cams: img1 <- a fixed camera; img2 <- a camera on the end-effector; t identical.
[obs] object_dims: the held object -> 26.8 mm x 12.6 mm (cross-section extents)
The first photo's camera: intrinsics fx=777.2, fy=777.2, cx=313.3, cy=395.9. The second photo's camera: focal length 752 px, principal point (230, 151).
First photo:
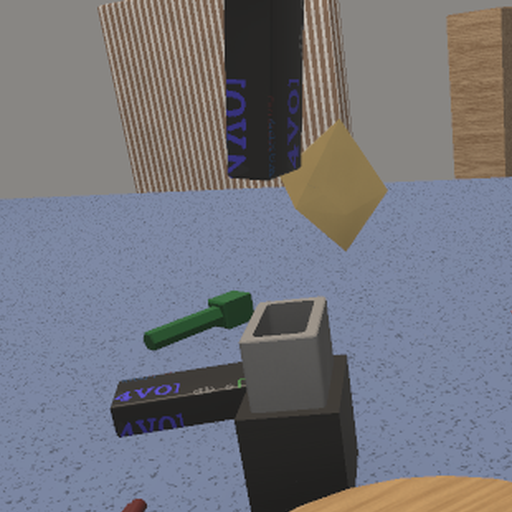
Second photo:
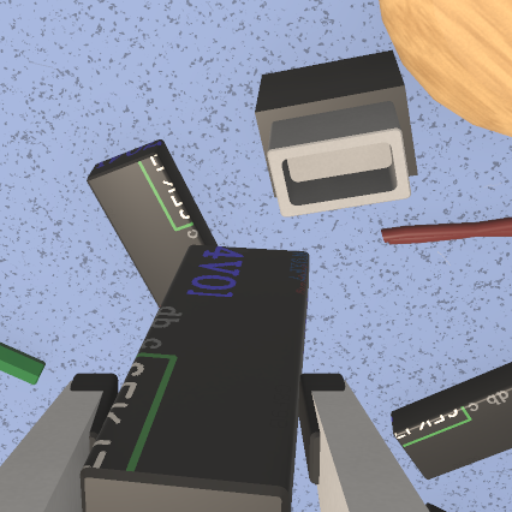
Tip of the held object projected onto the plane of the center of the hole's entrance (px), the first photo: (283, 295)
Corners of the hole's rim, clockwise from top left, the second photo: (280, 159), (390, 141), (398, 189), (290, 206)
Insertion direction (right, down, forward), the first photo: [0.13, 0.91, 0.40]
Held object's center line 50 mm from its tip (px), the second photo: (212, 407)
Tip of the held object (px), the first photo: (265, 173)
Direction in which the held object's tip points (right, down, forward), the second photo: [0.14, -0.27, 0.95]
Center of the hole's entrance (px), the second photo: (339, 174)
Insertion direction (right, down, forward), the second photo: [0.10, -0.41, 0.91]

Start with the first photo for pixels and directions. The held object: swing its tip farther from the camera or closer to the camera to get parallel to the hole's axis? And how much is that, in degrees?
Closer, 1°

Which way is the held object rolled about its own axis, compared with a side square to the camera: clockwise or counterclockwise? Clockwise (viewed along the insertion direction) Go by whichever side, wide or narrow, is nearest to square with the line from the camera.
Clockwise

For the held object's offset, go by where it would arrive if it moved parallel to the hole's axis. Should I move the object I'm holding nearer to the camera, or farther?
I should move it nearer.

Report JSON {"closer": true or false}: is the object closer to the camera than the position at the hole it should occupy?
{"closer": false}
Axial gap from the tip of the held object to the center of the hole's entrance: 35.2 mm
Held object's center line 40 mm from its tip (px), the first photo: (265, 13)

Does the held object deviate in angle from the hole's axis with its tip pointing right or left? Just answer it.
Left

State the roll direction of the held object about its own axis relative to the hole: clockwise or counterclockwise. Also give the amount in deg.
Clockwise, 12°
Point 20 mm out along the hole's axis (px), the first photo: (274, 244)
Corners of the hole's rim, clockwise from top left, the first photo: (267, 304), (315, 299), (305, 332), (251, 337)
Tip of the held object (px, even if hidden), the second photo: (248, 272)
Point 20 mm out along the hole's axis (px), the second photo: (342, 212)
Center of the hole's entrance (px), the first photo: (285, 317)
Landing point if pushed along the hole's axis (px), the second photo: (258, 198)

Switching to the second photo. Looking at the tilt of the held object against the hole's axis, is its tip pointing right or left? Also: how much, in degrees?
Right, 2°

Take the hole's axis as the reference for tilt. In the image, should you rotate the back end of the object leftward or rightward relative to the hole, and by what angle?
Rightward, 2°
